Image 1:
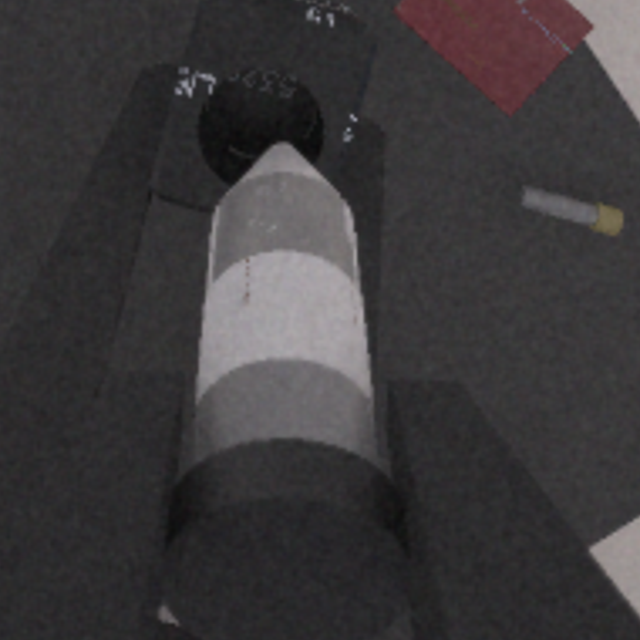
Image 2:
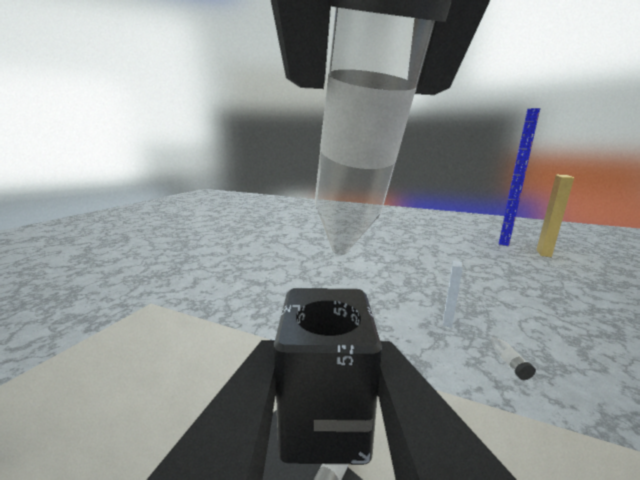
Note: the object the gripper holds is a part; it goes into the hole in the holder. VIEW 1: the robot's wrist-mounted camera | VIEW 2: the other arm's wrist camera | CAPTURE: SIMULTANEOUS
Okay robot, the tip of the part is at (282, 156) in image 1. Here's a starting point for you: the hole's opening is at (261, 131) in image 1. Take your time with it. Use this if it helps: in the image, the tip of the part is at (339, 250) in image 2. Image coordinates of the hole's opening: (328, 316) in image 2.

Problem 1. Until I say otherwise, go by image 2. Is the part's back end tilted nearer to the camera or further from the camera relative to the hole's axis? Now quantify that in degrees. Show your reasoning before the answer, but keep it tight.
If it were straight, the part would be seen about 71° from end-on
It's seen about 50° from end-on
Its back end leans 71 - 50 = 21° nearer to the camera, so its tip points further from the camera
=> 21 degrees nearer
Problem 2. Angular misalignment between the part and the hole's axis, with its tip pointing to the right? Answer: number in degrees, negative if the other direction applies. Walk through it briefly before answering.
Tip at (339, 250)
50 mm back along its center line: (373, 73)
If it were straight, that would be at (345, 73)
The difference has a component of 23.7 px to the right
At about 4.18 px/mm, that's 23.7 / 4.18 = 5.7 mm
Its back end leans asin(5.7 / 50) = 7° that way, so its tip points to the left
=> -7
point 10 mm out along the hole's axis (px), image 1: (260, 143)
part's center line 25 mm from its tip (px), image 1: (283, 270)
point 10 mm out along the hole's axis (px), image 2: (328, 289)
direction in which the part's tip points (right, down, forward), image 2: [-0.10, 0.77, 0.62]
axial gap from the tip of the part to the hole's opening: 22.9 mm
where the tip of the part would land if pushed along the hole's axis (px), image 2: (337, 313)
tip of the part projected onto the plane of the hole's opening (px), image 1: (281, 127)
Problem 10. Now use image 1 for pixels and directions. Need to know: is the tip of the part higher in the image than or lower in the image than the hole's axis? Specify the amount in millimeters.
0.7 mm higher
